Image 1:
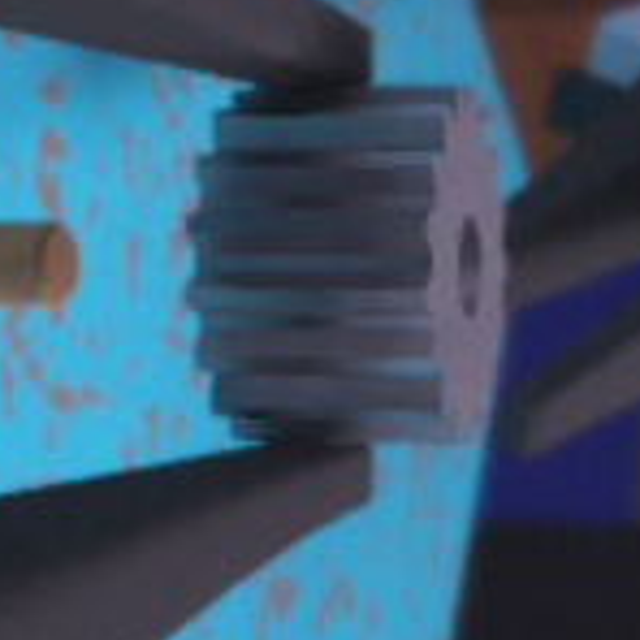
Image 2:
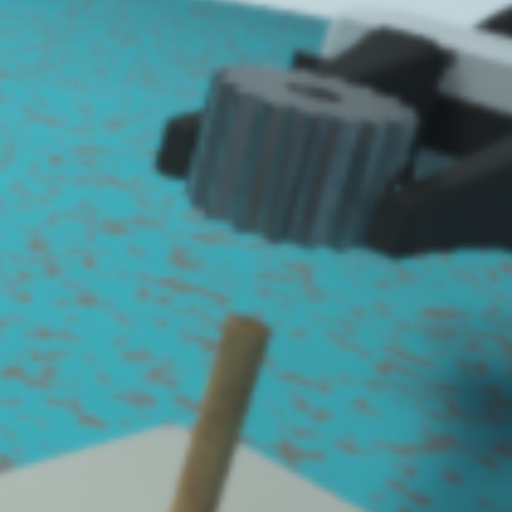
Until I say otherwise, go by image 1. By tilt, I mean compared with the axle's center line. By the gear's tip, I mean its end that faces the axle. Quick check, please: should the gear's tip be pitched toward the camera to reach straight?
No

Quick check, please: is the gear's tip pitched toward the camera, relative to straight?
Yes
